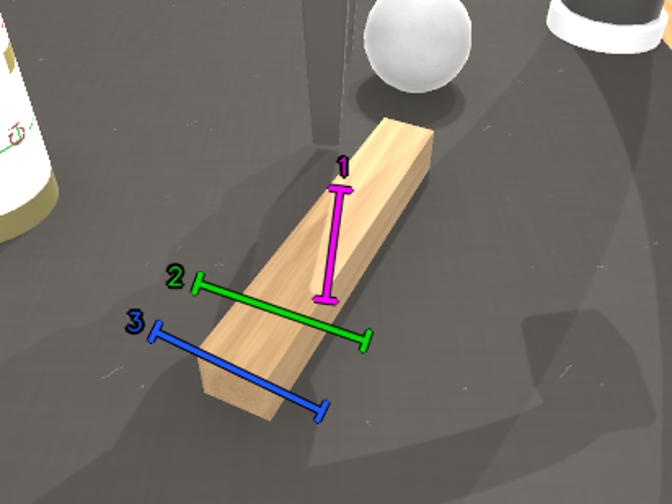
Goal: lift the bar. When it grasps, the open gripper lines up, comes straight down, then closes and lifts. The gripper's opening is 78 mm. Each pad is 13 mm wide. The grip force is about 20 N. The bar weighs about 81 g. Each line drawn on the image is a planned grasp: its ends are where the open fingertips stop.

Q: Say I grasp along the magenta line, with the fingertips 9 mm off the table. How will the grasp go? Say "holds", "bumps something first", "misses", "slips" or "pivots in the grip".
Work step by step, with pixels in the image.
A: Open fingertips: (325, 300) and (340, 189)
Way in: a finger hits the bar at (338, 274).
Answer: bumps something first
